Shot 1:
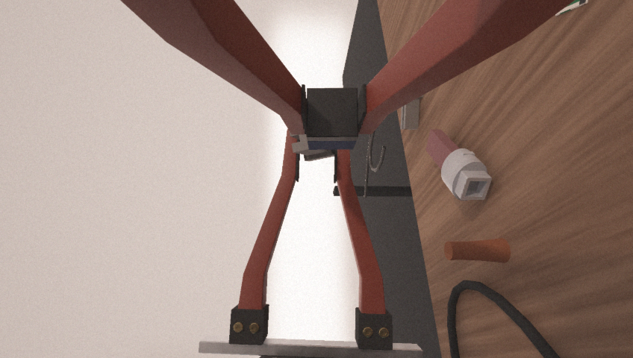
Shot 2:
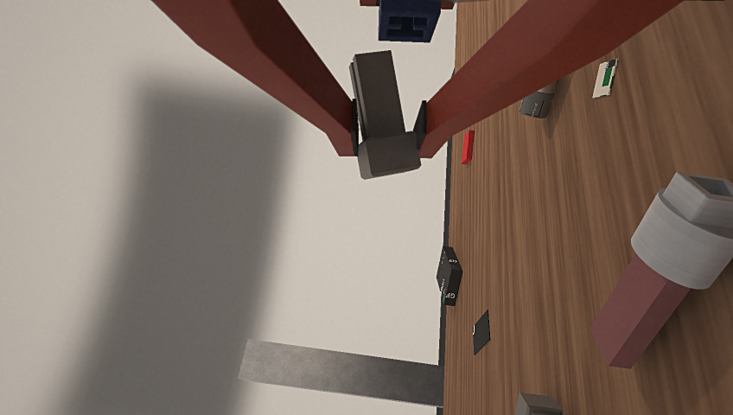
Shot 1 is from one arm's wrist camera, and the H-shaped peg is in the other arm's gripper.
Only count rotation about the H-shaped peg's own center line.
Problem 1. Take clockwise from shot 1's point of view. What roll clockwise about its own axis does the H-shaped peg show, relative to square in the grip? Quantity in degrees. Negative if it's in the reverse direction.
-13
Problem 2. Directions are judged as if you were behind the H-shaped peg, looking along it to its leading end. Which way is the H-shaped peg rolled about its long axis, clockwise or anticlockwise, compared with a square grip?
clockwise
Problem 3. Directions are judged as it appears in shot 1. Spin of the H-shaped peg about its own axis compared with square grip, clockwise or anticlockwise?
anticlockwise
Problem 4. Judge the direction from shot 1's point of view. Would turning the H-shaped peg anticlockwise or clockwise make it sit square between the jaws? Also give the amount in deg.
clockwise, 13°
